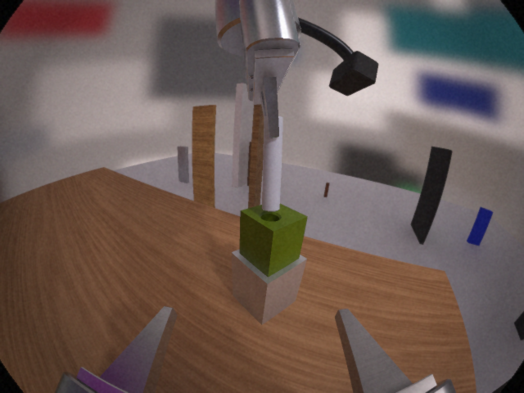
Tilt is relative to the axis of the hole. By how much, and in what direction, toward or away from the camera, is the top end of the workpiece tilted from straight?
6.8° away from the camera
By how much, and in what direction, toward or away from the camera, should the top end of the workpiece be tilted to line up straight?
6.8° toward the camera
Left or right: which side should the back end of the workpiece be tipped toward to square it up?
Right
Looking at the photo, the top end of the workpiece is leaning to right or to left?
left
